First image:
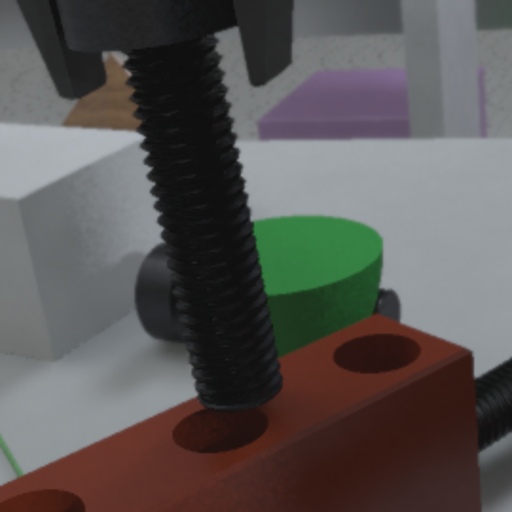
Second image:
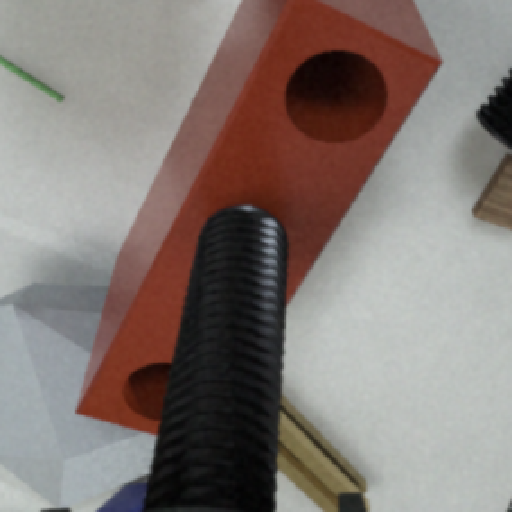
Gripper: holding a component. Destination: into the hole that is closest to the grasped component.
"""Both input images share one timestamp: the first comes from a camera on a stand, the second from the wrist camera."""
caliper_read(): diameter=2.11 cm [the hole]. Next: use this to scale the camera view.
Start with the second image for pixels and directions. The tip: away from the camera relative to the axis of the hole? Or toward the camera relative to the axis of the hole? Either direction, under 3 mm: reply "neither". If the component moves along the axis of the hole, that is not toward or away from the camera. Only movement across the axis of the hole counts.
Toward

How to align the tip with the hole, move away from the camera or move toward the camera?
Away

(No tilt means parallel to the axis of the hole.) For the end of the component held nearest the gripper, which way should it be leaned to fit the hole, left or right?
right
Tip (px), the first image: (240, 392)
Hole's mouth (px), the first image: (220, 428)
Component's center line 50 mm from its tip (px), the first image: (196, 176)
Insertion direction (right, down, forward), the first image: [0.10, 0.88, 0.46]
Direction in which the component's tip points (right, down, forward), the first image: [0.15, 0.88, 0.45]
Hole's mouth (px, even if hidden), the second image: (241, 261)
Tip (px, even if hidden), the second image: (244, 239)
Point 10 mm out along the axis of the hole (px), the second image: (240, 289)
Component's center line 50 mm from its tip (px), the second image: (221, 419)
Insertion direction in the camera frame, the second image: [-0.09, -0.53, 0.85]
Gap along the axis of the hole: 4.1 mm
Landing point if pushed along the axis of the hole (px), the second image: (244, 229)
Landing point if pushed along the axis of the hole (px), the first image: (243, 408)

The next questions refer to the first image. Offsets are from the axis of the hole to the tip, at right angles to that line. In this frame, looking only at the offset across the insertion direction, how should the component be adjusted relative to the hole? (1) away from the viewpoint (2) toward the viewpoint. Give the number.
2
